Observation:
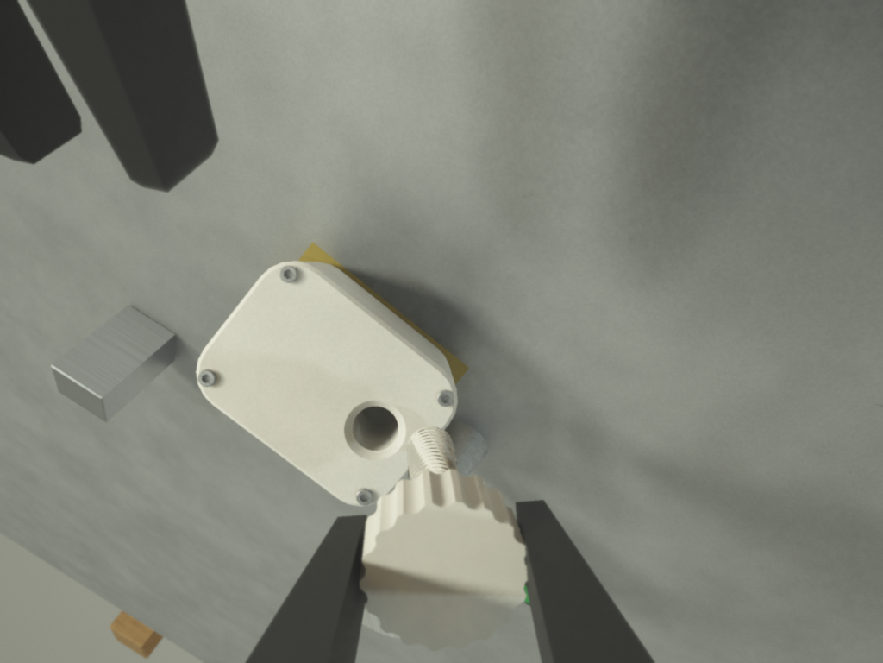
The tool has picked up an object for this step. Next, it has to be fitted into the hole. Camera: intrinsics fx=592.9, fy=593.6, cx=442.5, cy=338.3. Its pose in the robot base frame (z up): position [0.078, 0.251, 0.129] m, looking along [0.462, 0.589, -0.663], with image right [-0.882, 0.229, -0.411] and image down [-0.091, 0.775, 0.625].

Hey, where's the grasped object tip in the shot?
(430, 447)
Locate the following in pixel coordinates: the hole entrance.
(375, 430)
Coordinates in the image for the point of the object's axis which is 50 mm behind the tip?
(445, 570)
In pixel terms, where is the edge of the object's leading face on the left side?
(407, 445)
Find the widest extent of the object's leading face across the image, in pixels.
45 px
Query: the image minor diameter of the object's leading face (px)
42 px
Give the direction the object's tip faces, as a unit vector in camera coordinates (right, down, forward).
[-0.07, -0.25, 0.97]
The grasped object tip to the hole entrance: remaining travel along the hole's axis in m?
0.0090 m
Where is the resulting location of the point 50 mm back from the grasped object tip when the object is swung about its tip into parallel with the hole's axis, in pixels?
(436, 535)
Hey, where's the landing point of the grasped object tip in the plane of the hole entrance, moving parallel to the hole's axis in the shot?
(429, 436)
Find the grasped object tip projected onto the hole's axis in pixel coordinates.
(372, 440)
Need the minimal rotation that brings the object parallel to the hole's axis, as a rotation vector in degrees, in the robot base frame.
[6, 0, 4]
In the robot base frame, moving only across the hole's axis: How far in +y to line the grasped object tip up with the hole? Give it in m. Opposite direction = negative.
-0.0052
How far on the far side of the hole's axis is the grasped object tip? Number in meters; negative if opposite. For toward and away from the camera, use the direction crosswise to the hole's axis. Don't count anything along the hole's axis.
0.0004
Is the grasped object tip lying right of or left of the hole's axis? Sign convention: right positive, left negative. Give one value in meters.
0.0147
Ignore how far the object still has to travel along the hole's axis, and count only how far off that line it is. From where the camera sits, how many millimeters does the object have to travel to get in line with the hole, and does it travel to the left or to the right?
14.7 mm, to the left
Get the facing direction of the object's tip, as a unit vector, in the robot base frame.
[0.53, 0.36, -0.77]
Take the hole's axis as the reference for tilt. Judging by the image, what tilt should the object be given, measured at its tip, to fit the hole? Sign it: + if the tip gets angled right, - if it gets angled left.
3°
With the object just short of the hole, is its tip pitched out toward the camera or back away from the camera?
Out toward the camera
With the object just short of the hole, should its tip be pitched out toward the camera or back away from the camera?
Back away from the camera
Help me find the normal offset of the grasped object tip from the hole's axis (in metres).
0.0147 m
